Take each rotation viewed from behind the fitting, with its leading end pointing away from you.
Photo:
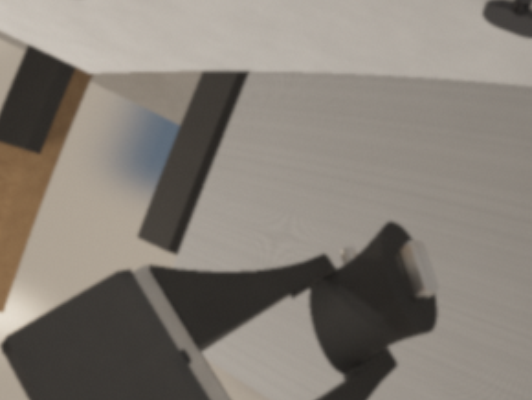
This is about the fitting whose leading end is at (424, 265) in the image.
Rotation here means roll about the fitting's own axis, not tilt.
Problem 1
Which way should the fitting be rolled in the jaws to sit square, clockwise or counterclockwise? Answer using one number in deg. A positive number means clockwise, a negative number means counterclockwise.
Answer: 22
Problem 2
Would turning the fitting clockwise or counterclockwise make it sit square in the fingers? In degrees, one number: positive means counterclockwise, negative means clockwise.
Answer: -22
